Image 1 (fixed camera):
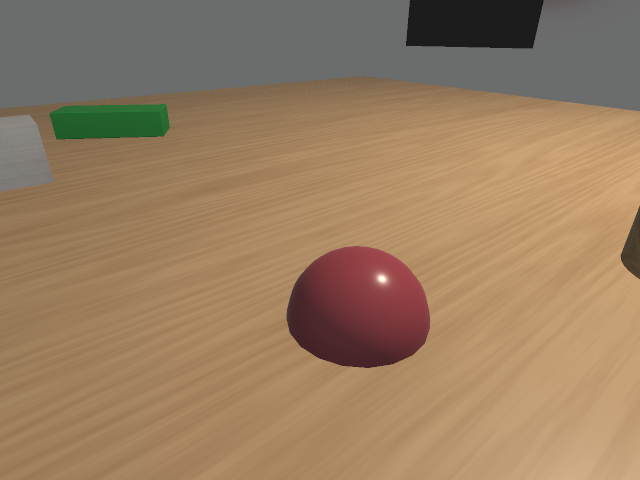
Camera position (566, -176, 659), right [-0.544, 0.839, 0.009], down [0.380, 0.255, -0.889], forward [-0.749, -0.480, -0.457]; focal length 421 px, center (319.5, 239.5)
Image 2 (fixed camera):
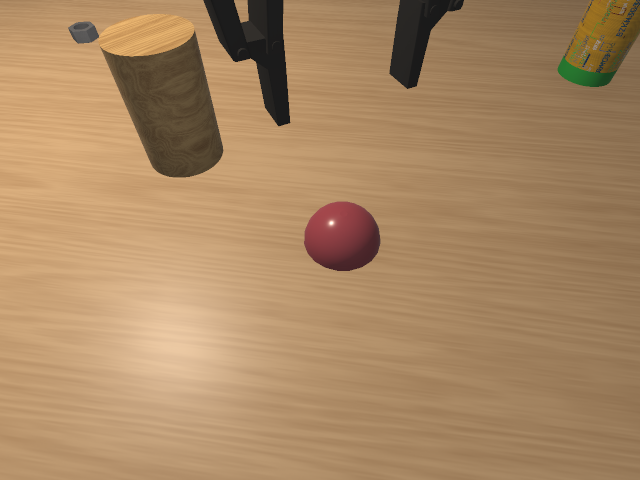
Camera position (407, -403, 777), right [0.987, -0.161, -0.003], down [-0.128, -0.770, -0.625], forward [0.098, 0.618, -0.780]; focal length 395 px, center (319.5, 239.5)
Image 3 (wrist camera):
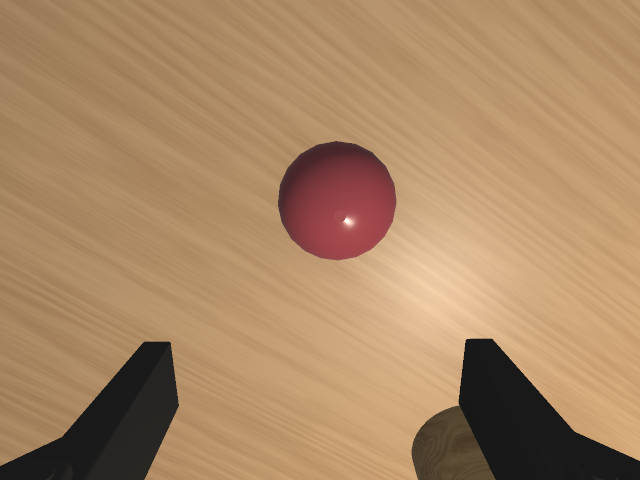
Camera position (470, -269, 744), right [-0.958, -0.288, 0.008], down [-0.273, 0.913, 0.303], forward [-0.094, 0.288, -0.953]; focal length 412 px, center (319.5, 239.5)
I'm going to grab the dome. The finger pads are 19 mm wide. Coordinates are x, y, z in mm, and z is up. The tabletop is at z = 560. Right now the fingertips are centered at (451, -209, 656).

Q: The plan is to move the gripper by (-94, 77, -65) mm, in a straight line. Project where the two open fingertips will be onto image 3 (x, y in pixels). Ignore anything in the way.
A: (385, 471) and (536, 469)

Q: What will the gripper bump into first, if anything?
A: The cylinder
